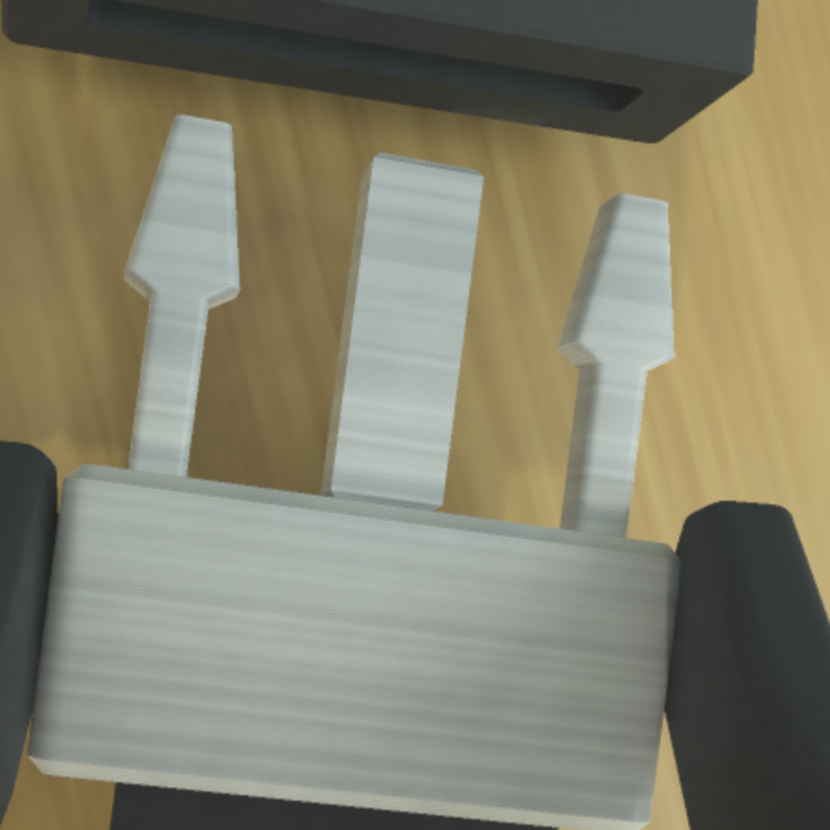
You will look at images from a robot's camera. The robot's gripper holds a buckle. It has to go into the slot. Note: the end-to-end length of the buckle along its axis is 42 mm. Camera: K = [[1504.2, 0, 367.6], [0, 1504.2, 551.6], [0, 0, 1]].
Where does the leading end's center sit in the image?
(422, 168)
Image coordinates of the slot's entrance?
(371, 58)
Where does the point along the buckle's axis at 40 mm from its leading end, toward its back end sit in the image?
(345, 774)
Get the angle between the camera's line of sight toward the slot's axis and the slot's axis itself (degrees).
69 degrees
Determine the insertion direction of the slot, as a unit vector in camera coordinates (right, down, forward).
[0.08, -1.00, 0.05]
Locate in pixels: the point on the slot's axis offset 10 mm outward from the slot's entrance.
(360, 207)
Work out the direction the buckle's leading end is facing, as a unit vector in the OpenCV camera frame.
[0.13, -0.99, 0.03]
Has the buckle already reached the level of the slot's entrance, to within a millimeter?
No
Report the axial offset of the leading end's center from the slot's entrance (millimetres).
7.0 mm
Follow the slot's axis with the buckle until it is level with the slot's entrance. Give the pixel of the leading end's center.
(430, 64)
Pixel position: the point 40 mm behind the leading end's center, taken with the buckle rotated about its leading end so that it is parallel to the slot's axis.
(376, 779)
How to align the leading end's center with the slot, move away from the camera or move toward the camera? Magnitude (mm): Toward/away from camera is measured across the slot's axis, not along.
Toward, 0.2 mm
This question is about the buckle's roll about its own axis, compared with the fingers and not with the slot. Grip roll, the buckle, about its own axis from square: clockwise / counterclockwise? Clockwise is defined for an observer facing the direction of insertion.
Clockwise
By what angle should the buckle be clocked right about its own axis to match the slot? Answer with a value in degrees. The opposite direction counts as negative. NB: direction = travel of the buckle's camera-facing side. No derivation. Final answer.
+3
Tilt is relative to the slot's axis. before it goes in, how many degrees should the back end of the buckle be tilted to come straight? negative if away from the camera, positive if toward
+2°
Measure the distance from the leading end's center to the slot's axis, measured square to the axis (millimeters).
3.9 mm
